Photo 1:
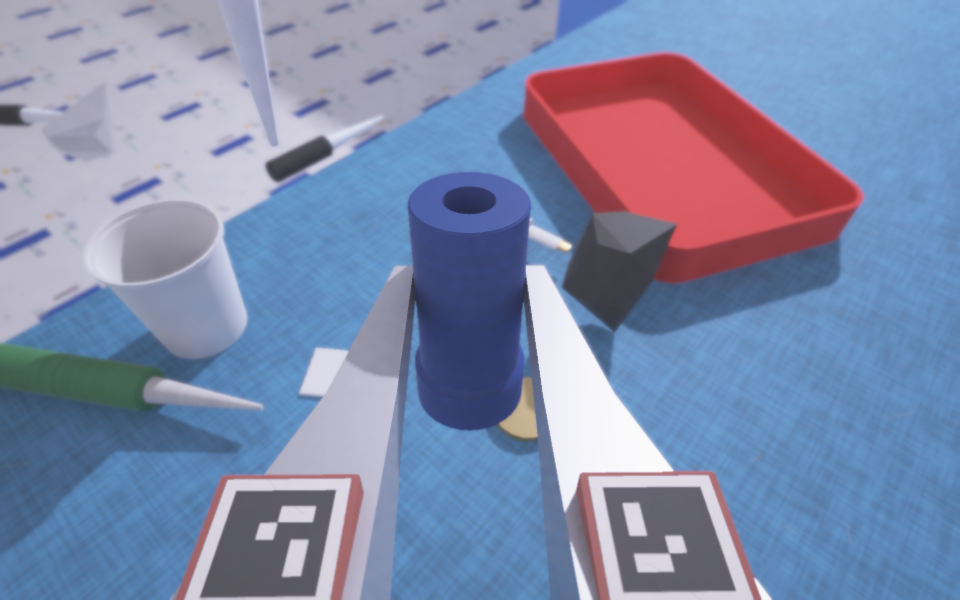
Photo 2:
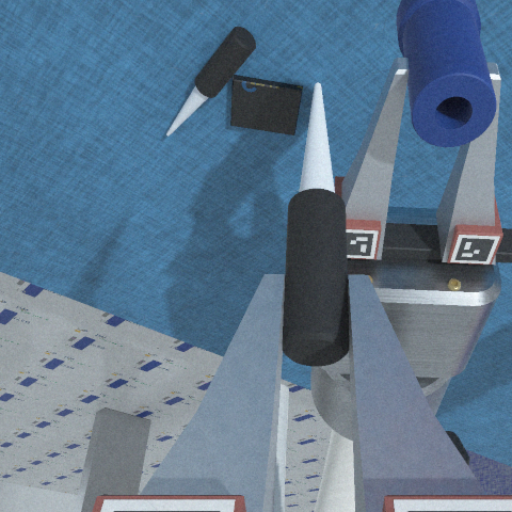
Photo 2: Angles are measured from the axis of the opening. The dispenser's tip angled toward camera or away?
toward
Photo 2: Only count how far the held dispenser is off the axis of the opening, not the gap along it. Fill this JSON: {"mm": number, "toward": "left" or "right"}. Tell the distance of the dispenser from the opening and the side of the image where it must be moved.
{"mm": 35, "toward": "right"}
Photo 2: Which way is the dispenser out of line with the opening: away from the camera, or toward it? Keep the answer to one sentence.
It is out of line toward the camera.
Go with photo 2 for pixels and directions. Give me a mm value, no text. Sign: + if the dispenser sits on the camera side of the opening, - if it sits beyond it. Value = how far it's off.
17
